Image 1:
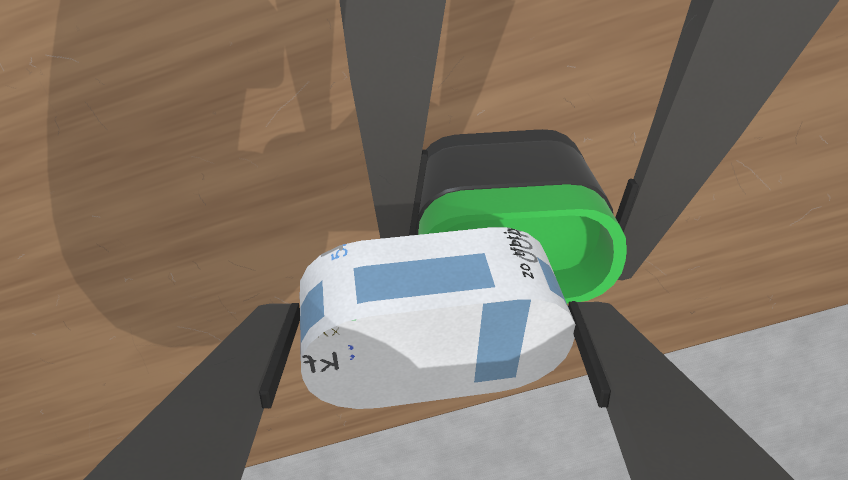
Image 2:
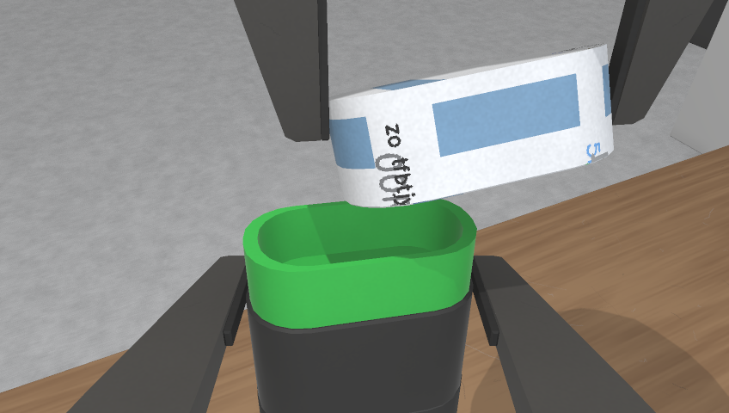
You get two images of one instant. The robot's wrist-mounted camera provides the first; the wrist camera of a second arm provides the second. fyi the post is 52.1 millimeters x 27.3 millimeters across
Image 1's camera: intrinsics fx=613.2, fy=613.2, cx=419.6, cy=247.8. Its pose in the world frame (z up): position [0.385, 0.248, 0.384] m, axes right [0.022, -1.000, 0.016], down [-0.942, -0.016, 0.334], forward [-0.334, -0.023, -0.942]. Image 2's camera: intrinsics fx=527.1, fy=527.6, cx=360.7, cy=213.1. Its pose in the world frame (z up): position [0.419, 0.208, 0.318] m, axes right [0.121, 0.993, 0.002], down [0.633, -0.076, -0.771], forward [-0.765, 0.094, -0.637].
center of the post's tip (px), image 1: (521, 260)
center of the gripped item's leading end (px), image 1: (425, 284)
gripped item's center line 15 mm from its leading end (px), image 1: (436, 335)
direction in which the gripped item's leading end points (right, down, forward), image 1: [-0.15, -0.69, 0.70]
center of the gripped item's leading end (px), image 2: (473, 170)
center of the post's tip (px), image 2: (361, 228)
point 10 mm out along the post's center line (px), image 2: (361, 188)
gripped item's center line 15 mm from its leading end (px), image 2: (464, 100)
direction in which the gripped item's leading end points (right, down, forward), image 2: [0.19, 0.94, 0.27]
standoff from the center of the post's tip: 1.4 cm
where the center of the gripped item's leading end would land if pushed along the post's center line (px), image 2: (467, 225)
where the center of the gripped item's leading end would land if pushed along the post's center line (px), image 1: (425, 254)
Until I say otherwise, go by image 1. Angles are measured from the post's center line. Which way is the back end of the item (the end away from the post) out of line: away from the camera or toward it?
Away from the camera
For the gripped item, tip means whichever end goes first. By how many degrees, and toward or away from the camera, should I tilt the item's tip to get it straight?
16 degrees, away from the camera.
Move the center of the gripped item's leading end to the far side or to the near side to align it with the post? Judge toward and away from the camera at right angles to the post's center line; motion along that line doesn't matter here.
far side
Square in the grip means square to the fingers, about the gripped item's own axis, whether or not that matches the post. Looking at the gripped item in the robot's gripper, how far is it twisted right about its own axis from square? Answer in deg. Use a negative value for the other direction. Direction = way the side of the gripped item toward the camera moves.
1
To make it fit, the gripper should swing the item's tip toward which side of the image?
Right
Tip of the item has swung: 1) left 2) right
1
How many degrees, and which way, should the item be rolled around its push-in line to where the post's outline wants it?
3° counterclockwise.
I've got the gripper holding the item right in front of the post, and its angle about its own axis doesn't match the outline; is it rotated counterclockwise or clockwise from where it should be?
It's rotated 3° clockwise from where it should be.
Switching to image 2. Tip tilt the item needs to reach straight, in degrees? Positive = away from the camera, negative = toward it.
+12°
